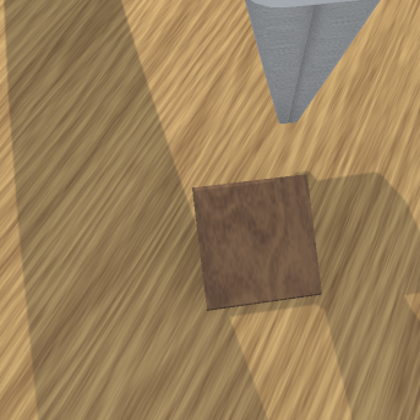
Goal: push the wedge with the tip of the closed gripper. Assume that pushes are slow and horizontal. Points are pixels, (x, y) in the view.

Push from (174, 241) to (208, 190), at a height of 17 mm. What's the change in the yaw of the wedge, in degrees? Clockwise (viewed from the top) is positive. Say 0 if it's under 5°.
25
